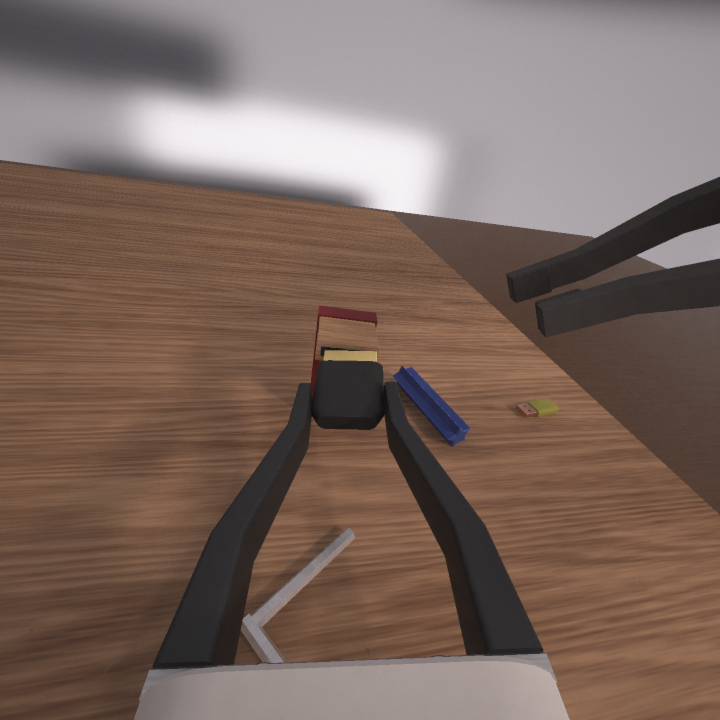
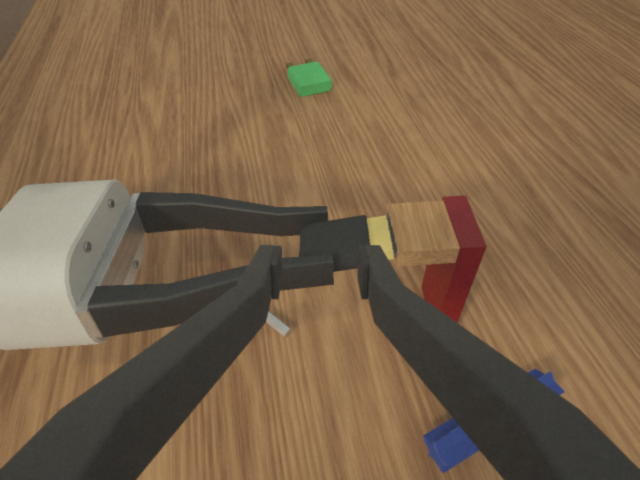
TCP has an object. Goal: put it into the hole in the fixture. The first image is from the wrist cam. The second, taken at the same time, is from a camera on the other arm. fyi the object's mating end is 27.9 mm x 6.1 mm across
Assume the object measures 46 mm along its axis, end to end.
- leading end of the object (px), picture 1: (350, 354)
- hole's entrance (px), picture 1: (346, 354)
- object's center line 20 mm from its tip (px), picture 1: (349, 381)
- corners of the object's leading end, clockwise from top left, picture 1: (324, 349), (376, 351), (376, 359), (325, 358)
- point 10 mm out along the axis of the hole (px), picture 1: (346, 364)
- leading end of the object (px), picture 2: (390, 236)
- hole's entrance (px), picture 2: (391, 234)
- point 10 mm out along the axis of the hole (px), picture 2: (372, 235)
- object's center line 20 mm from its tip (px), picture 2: (351, 242)
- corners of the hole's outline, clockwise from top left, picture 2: (388, 210), (397, 251), (395, 259), (387, 218)
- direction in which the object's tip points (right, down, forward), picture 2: [0.98, -0.15, -0.13]
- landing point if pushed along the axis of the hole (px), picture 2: (392, 236)
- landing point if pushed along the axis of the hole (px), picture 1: (350, 353)
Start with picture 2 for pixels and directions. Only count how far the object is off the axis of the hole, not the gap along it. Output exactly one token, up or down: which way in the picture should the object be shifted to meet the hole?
up
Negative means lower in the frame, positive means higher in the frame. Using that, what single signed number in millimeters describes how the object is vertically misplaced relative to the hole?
-1.0 mm
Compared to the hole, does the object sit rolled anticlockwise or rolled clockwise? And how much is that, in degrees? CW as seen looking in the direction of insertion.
anticlockwise, 9°
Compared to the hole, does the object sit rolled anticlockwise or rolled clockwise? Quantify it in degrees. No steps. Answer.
anticlockwise, 9°
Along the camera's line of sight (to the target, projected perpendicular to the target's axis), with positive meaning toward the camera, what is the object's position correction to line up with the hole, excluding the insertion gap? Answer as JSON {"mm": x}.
{"mm": -2.1}
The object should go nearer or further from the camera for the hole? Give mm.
Further, 2.1 mm.
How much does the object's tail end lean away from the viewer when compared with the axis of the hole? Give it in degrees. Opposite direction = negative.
8
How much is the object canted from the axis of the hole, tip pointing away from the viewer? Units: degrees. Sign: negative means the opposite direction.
-8
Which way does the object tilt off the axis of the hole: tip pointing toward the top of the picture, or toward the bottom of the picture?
up
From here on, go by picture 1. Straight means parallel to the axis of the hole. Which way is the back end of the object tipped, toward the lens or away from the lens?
Away from the lens
